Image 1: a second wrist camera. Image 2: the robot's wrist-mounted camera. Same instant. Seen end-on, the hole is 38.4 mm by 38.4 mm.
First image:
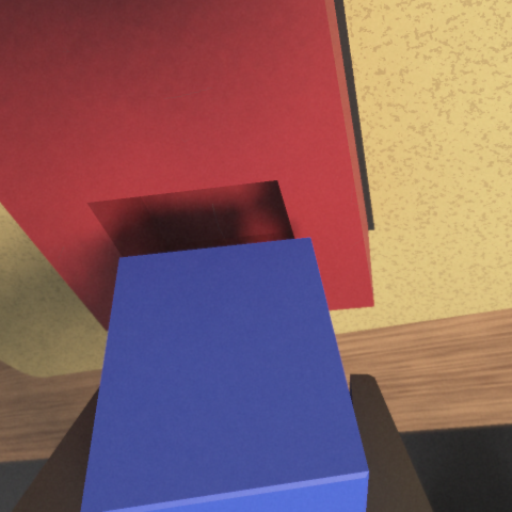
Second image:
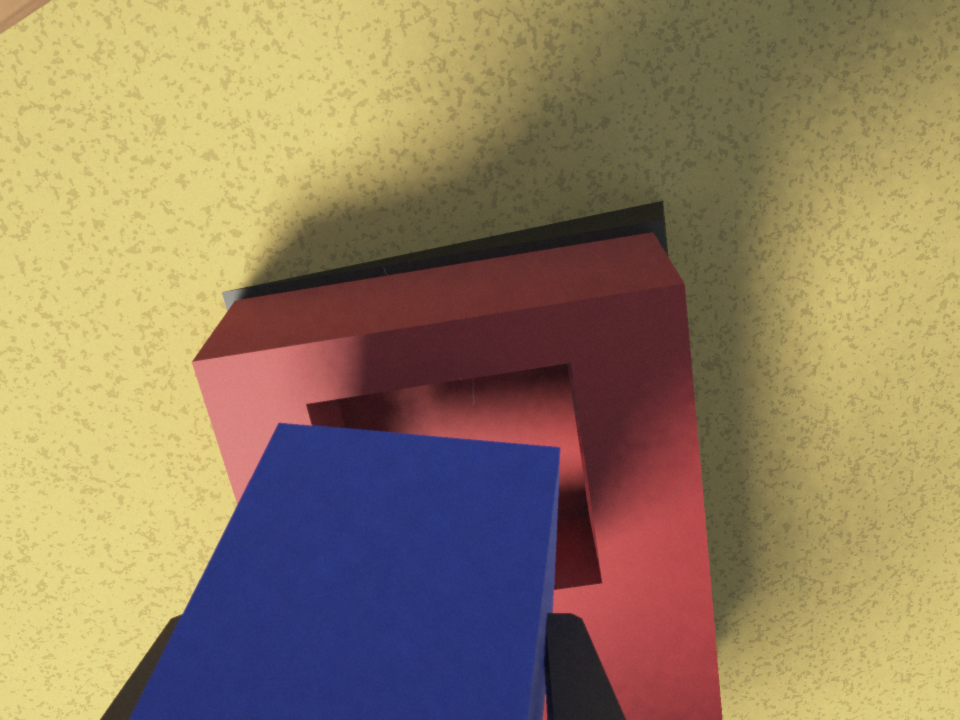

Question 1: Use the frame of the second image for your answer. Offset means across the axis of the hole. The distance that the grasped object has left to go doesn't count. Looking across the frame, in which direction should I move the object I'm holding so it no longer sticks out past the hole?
To the right.
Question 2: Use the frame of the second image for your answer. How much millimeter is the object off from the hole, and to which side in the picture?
4.8 mm to the left
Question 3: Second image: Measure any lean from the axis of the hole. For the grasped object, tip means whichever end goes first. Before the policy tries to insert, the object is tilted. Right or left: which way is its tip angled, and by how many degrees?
Right, 7.7 degrees
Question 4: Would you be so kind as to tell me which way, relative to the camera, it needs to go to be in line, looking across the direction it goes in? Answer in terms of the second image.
Away from the camera
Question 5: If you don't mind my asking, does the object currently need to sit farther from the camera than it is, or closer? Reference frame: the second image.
farther
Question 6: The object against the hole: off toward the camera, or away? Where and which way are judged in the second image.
toward the camera
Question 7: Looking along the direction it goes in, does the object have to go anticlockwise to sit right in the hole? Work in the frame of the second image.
Yes
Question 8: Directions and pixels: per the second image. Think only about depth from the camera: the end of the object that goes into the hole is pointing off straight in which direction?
Toward the camera
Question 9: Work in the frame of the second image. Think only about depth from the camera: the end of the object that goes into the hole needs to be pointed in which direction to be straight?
Away from the camera
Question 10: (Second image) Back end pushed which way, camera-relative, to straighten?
Toward the camera.
